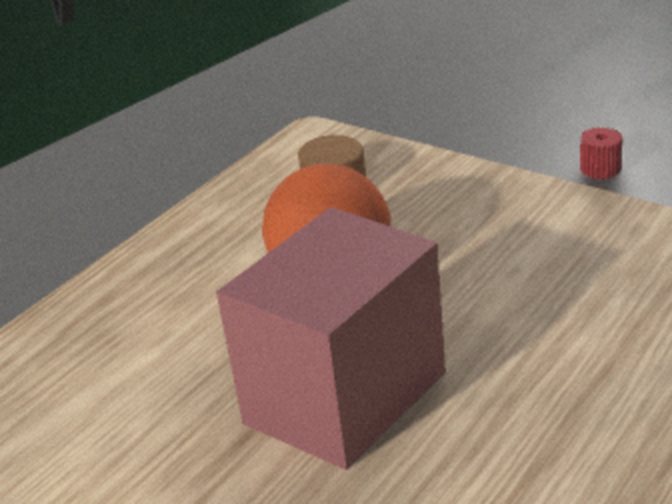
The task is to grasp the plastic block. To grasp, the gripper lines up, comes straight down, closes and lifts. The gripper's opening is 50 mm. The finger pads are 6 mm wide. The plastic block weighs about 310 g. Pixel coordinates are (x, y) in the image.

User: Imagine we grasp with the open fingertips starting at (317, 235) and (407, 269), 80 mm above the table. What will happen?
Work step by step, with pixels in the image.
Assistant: Way in: clear.
Between the pads: nothing. They close 6 mm short of it.
Answer: The fingers miss it, and close on air.
